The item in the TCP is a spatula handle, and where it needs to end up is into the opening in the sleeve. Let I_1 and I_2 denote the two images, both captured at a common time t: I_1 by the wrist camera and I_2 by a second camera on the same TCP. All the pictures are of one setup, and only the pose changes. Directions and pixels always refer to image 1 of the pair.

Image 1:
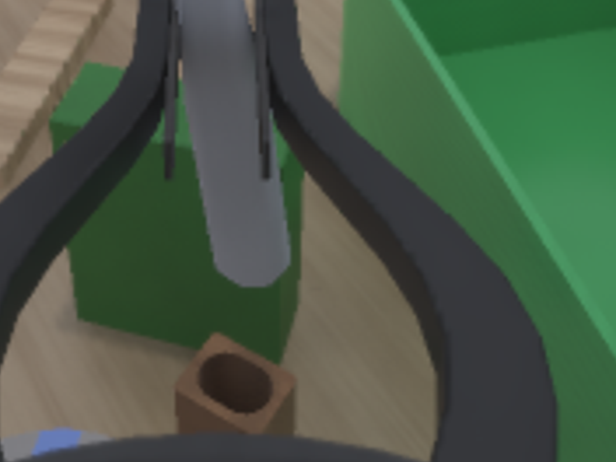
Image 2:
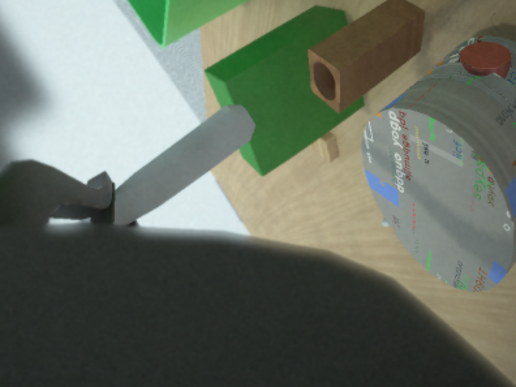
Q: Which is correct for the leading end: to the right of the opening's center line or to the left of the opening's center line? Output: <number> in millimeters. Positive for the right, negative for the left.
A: 3.9
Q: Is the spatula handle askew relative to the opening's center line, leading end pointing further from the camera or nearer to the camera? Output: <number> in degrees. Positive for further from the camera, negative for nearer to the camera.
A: -5
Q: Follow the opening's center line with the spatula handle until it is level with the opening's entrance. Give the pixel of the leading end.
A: (255, 374)

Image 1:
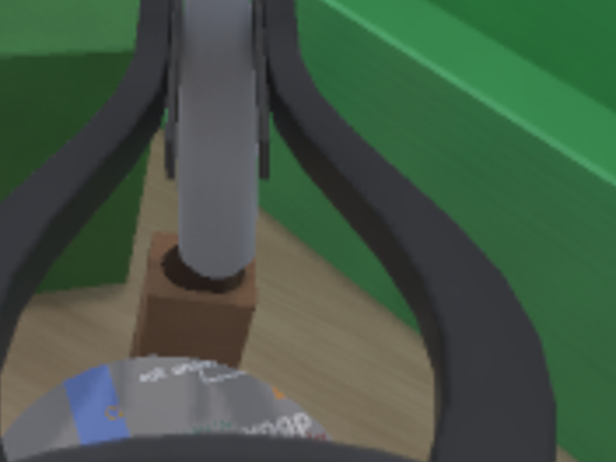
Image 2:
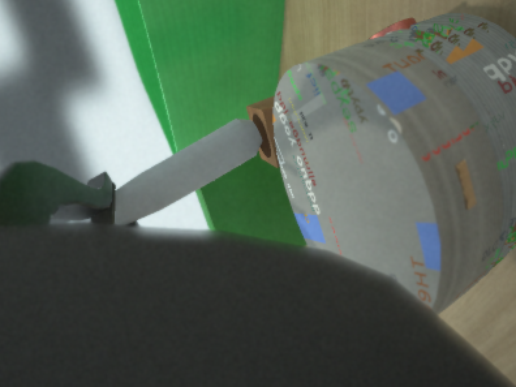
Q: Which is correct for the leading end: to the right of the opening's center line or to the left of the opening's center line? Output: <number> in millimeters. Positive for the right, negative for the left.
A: 2.4
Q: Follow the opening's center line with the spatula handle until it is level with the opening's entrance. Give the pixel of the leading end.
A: (216, 270)

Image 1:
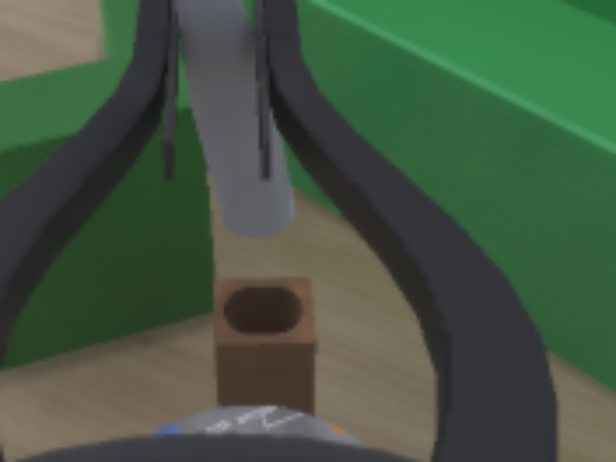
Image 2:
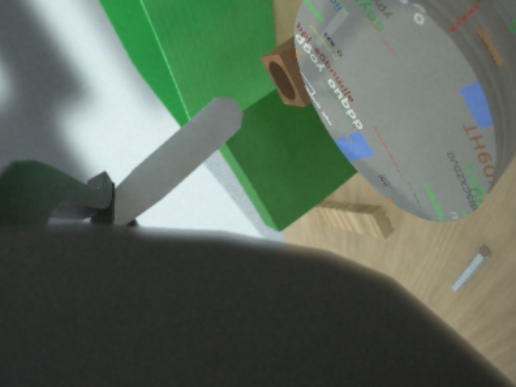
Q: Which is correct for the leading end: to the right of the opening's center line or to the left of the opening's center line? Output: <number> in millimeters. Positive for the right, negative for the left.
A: 0.2
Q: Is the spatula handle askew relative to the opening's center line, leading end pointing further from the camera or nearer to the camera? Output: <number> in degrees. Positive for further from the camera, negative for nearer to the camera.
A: 8
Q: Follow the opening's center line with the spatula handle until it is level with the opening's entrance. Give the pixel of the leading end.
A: (263, 284)

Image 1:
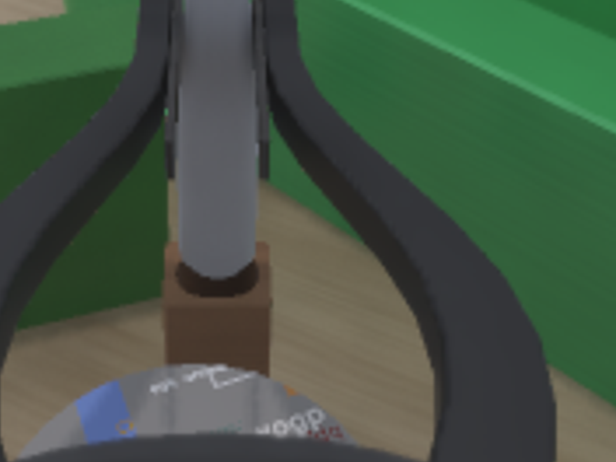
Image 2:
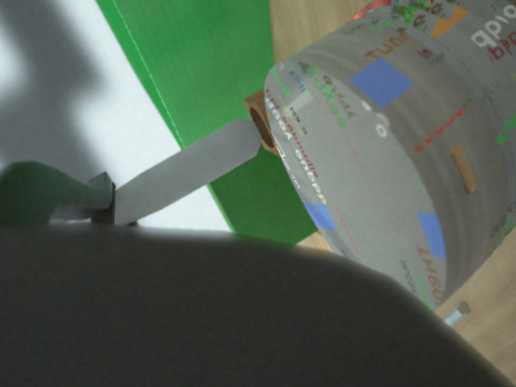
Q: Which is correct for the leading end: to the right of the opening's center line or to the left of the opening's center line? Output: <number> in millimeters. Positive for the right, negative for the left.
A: 0.0
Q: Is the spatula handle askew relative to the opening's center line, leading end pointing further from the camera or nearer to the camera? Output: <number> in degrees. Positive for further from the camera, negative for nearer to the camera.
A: 0
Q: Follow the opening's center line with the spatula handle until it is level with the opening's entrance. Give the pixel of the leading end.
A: (217, 273)

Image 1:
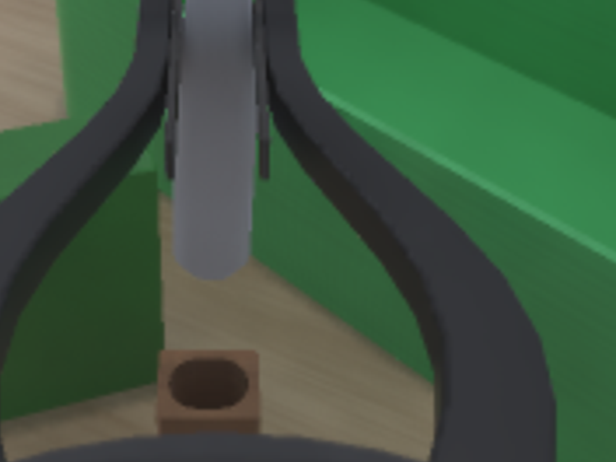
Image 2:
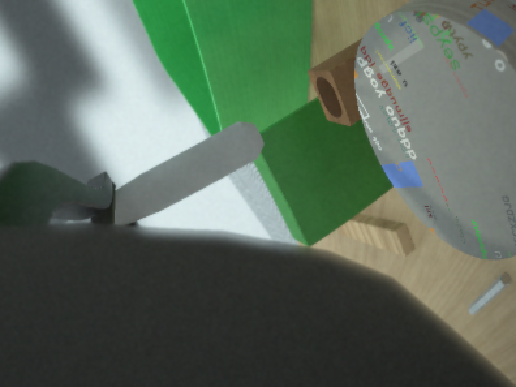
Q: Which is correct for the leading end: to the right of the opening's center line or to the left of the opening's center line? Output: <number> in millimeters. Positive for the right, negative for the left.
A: 0.6
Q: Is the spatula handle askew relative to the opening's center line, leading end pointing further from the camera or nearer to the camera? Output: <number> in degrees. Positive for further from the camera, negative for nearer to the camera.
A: -1
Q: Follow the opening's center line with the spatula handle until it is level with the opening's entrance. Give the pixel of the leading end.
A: (211, 364)

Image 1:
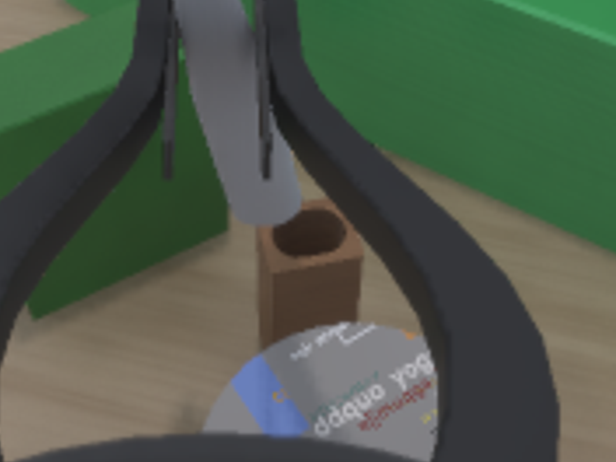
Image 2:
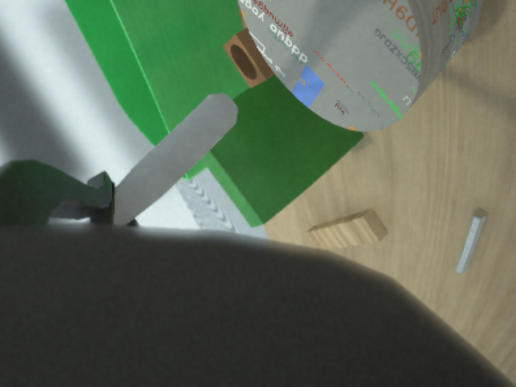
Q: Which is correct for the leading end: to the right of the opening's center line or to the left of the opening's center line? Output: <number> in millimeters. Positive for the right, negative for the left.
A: -7.8
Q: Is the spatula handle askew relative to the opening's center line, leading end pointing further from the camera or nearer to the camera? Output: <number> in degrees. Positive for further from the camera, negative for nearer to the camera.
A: 4
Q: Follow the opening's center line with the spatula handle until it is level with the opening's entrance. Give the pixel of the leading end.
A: (269, 257)
